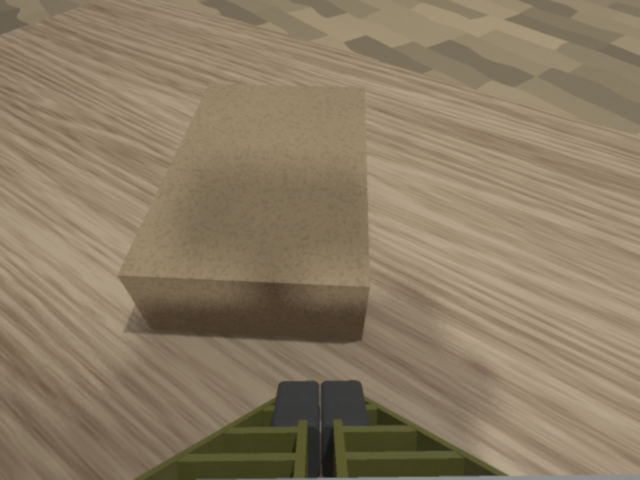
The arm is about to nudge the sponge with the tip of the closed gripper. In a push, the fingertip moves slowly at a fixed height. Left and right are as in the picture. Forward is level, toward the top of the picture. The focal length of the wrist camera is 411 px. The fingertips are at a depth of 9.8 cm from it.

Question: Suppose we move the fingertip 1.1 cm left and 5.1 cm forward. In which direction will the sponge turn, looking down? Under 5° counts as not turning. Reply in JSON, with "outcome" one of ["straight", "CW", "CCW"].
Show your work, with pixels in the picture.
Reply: The push goes from [320, 404] to [286, 243].
In the picture, it goes mostly up.
The center of mass is at [273, 191]. Projected to the push's height, it's at [270, 171].
The push's line passes through the center of mass.
Pushing up, through the center of mass, slides it with almost no turn.
Answer: {"outcome": "straight"}
